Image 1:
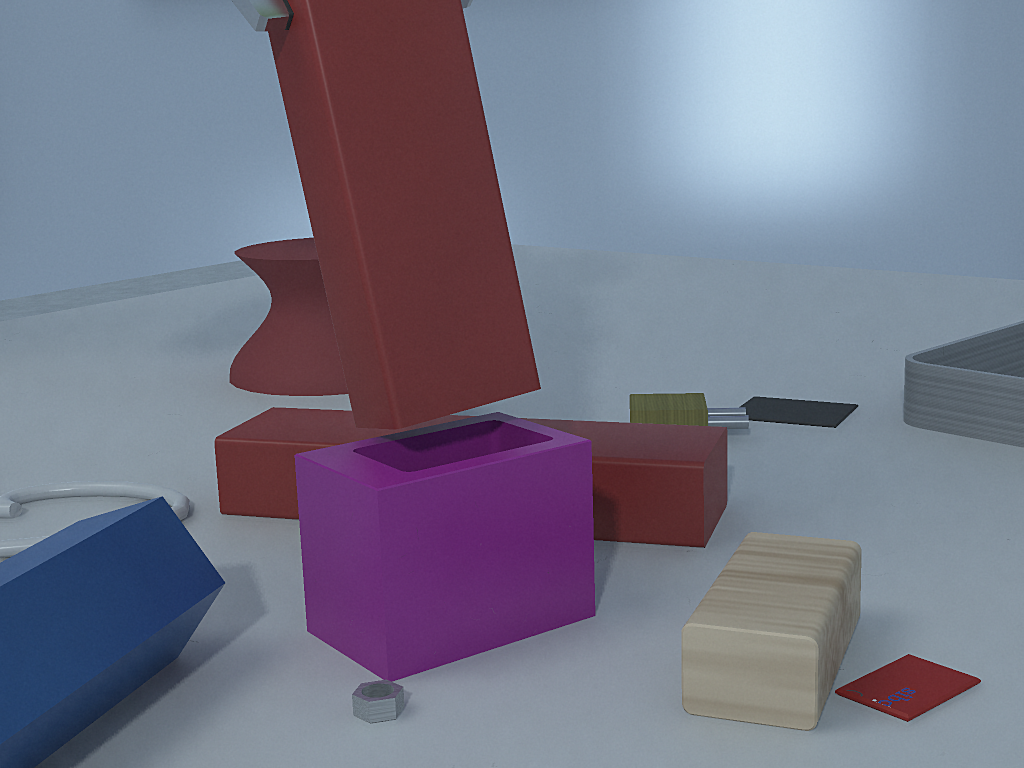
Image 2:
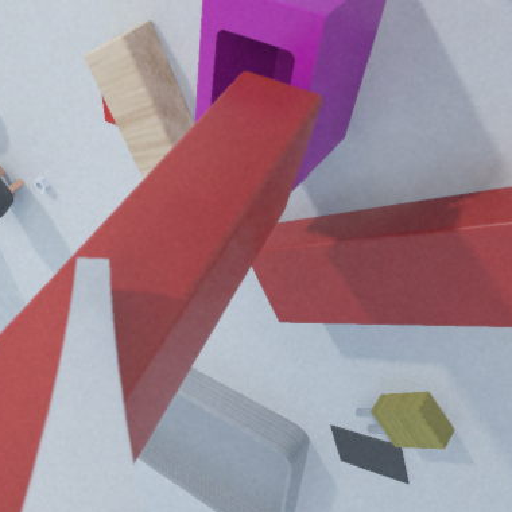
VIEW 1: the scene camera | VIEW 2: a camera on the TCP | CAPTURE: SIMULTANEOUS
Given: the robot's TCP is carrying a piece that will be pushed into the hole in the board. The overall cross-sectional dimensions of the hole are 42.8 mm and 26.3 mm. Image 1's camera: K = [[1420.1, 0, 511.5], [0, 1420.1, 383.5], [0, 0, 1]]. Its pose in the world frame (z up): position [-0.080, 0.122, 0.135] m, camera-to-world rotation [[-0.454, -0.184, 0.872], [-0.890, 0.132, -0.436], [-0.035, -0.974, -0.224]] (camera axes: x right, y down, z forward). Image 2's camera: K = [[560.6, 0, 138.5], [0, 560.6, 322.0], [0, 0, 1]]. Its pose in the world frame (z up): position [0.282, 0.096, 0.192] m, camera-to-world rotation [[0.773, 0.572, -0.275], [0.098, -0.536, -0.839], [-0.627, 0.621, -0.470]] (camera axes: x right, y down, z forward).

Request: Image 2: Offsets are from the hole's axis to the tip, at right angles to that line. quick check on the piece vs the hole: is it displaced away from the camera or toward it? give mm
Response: toward the camera, 1.5 mm
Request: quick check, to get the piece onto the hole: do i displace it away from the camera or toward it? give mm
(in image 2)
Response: away from the camera, 1.5 mm
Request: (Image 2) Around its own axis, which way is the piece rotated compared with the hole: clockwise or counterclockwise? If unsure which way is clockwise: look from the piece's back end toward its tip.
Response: clockwise
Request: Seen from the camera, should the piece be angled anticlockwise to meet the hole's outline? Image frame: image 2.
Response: Yes
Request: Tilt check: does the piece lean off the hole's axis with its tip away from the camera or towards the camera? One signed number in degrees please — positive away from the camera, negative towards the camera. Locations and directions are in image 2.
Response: +9.7
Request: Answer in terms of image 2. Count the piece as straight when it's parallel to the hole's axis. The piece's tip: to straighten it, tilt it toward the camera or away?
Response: Toward, by 9.7°.
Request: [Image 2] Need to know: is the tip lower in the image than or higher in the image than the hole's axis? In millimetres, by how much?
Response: 12.7 mm lower
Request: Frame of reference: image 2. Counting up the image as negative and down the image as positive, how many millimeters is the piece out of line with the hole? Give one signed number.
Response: +12.7 mm
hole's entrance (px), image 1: (453, 444)
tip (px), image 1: (448, 407)
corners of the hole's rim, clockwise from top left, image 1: (348, 450), (494, 419), (557, 438), (407, 473)
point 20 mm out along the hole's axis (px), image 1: (450, 363)
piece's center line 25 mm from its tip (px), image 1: (427, 309)
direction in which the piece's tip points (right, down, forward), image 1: [0.20, 0.97, 0.11]
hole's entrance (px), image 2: (246, 108)
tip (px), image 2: (264, 146)
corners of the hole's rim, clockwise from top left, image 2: (217, 27), (296, 53), (271, 179), (206, 151)
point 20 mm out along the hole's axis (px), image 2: (210, 138)
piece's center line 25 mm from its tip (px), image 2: (234, 187)
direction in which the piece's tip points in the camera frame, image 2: [0.47, -0.65, 0.59]
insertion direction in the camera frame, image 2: [0.63, -0.62, 0.47]
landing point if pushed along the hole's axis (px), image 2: (273, 138)
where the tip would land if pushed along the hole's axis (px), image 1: (449, 431)
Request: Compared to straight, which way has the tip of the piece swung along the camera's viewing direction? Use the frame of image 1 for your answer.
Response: Toward the camera
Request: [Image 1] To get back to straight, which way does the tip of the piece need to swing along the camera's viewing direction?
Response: Away from the camera
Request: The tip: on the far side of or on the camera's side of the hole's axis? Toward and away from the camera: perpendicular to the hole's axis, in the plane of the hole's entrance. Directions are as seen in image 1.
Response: far side
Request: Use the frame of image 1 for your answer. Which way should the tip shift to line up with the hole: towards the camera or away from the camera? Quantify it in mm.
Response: 12.8 mm towards
